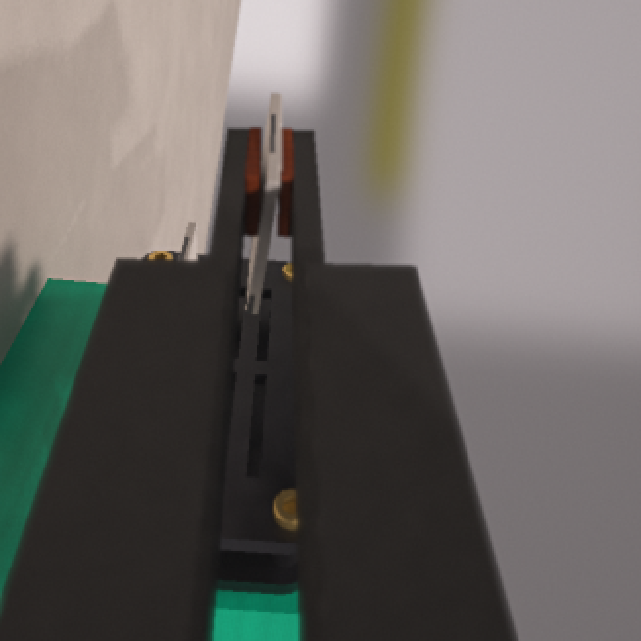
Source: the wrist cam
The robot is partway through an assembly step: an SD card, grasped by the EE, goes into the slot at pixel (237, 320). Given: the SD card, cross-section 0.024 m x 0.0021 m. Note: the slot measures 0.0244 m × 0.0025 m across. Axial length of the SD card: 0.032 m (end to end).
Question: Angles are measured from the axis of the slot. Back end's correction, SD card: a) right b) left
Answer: b
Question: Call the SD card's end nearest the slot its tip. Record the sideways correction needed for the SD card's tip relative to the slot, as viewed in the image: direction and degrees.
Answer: Right, 3°
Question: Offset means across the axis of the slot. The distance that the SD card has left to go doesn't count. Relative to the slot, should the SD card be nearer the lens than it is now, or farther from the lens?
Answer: Farther
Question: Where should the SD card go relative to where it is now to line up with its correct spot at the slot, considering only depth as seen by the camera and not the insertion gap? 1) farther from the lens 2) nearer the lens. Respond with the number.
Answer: 1
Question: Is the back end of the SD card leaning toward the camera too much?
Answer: Yes
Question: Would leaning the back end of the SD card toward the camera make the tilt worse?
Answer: Yes
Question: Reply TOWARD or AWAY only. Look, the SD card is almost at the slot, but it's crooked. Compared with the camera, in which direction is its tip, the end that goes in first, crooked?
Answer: AWAY
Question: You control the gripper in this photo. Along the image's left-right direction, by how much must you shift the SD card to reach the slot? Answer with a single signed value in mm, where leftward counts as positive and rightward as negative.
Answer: +3 mm
